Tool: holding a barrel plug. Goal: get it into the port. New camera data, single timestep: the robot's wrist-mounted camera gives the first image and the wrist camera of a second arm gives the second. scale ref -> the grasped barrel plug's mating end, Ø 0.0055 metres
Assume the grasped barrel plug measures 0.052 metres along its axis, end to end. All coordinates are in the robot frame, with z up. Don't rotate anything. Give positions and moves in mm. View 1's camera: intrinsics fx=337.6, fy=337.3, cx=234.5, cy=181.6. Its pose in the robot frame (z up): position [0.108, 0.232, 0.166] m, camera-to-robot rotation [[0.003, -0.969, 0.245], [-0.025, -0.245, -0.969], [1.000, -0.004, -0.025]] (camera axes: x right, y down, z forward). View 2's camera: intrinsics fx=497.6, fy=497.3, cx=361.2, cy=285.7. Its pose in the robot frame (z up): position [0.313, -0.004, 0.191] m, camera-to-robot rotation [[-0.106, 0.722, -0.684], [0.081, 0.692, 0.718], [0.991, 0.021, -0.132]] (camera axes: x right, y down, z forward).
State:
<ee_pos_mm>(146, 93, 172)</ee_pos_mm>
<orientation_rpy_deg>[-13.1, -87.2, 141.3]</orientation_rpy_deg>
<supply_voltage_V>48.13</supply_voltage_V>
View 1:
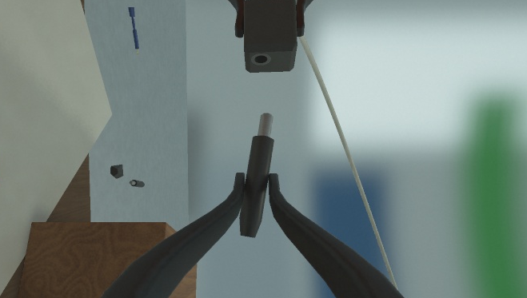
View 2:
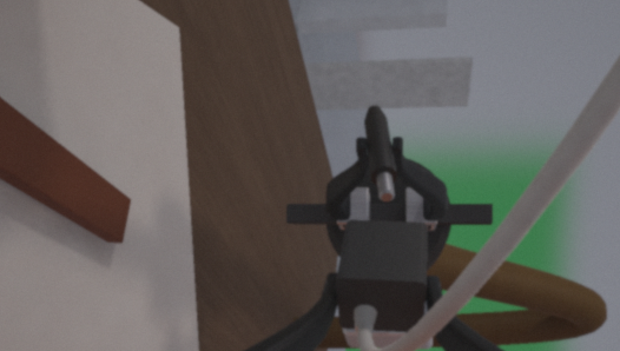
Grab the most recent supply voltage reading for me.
48.13 V
